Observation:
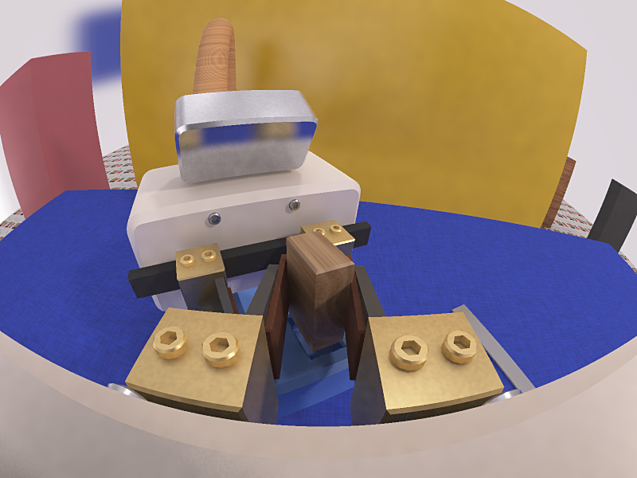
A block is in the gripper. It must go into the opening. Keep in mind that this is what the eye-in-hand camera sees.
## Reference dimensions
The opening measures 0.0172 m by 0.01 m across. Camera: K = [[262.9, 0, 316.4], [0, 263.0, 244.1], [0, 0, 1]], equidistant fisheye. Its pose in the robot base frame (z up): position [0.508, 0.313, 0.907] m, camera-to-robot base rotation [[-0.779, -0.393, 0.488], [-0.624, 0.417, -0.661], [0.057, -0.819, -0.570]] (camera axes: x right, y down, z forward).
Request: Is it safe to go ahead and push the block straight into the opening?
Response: Yes. It's lined up and straight, so push it straight in.

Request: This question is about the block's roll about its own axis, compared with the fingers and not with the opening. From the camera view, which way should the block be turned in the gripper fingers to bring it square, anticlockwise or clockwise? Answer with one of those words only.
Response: clockwise

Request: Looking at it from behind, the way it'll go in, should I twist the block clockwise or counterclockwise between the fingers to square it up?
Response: clockwise

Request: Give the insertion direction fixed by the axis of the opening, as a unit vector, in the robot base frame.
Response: [-0.07, 0.05, -1.00]

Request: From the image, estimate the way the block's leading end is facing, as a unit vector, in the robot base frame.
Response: [-0.06, 0.05, -1.00]

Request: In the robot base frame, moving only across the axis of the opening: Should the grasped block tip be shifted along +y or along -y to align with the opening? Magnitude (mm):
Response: 0.1 mm +y

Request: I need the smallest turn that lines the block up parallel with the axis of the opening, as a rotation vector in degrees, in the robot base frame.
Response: [0, 0, 0]

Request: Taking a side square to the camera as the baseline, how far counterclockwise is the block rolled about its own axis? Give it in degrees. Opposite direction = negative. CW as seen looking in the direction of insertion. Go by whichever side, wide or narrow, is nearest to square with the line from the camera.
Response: 29

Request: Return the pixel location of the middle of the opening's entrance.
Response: x=313, y=330

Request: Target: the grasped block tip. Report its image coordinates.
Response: x=314, y=327

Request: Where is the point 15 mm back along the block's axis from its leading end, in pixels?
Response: x=316, y=287

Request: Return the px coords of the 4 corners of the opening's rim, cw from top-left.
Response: x=286, y=316, x=315, y=307, x=343, y=345, x=310, y=358

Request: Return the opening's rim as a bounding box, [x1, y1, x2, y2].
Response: [286, 307, 343, 358]

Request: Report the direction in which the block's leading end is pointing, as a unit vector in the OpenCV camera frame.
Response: [-0.04, 0.86, 0.50]

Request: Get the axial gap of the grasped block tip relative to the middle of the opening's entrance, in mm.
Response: 1.6

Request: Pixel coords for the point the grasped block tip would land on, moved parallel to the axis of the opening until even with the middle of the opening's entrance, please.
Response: x=314, y=330

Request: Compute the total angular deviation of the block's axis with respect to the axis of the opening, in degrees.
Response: 0
